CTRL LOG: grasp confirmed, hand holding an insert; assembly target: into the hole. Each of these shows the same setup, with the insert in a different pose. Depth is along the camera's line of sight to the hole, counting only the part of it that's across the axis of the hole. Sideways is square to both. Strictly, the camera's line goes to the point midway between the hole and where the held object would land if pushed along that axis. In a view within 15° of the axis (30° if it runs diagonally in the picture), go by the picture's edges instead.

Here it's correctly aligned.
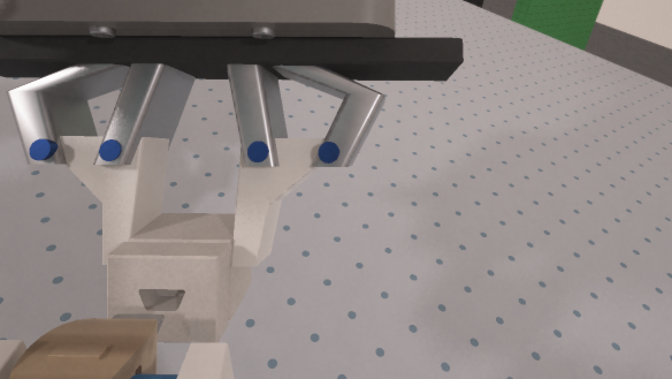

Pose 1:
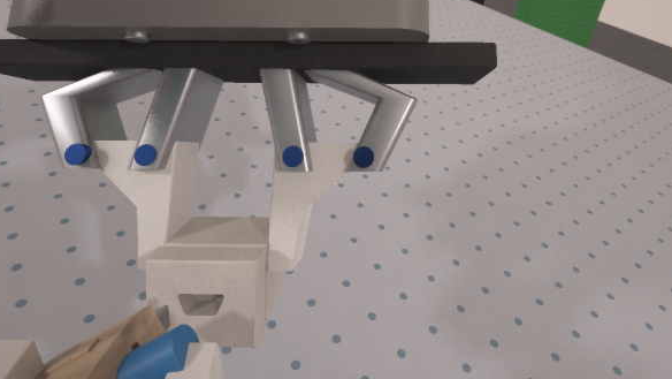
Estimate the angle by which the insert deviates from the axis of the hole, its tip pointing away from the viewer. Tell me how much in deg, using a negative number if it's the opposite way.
0
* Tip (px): [151, 324]

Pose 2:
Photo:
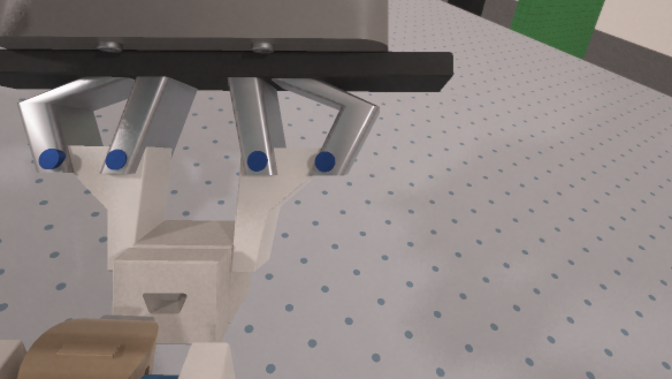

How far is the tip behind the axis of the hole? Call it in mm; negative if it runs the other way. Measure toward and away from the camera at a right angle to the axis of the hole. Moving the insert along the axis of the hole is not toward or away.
-1
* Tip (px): [127, 326]

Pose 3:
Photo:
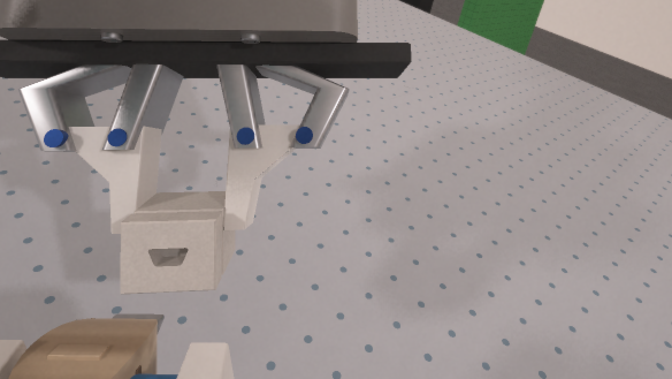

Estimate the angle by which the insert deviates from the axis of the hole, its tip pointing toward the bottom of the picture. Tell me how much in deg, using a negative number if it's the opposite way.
0

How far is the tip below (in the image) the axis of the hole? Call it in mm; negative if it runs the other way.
-1
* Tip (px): [140, 324]

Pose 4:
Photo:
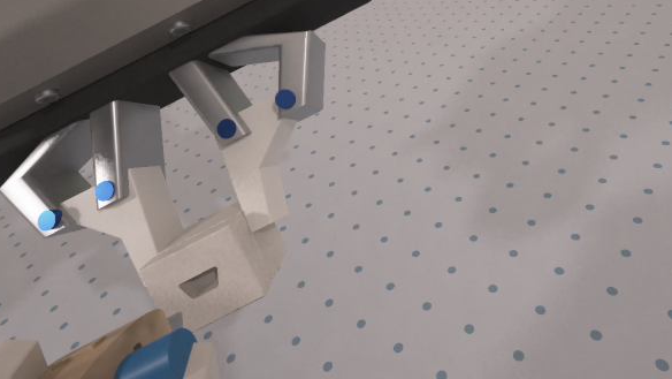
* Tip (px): [165, 331]

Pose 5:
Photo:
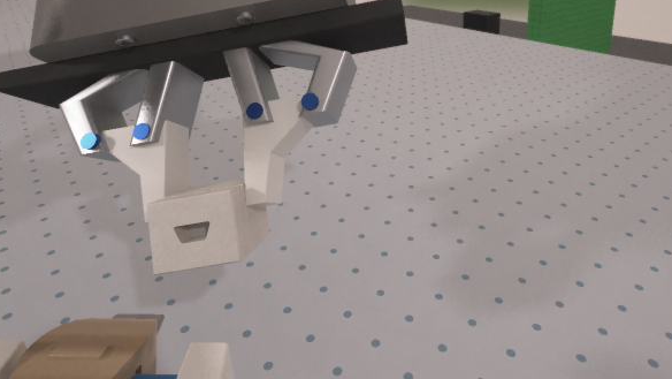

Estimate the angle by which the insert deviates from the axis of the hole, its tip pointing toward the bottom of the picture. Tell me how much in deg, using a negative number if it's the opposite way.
-7

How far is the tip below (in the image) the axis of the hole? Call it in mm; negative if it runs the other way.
8
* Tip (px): [140, 324]

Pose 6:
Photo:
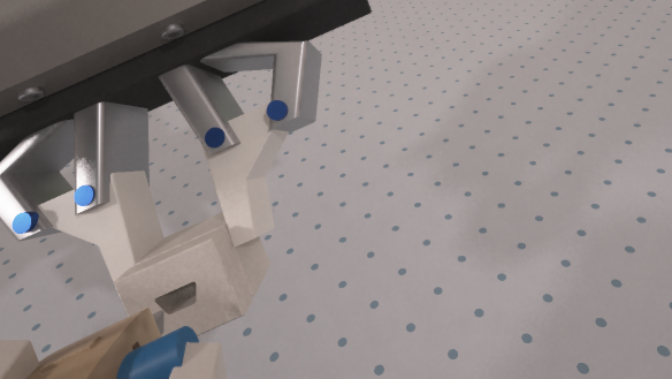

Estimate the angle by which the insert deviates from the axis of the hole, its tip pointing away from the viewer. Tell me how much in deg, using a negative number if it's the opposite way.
3

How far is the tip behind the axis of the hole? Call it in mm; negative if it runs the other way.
0
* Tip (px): [144, 329]
